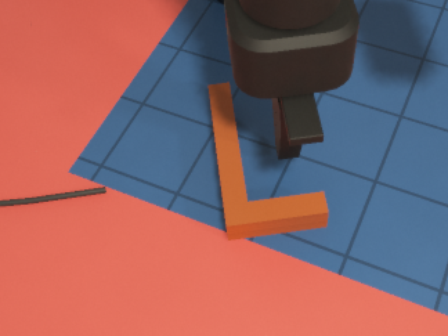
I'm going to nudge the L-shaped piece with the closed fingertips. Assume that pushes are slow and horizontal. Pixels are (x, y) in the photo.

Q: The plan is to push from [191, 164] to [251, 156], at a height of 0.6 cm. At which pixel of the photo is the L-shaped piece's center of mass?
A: [245, 173]

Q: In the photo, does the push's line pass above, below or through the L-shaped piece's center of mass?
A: Above it

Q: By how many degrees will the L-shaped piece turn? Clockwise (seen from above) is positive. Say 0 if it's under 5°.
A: 17
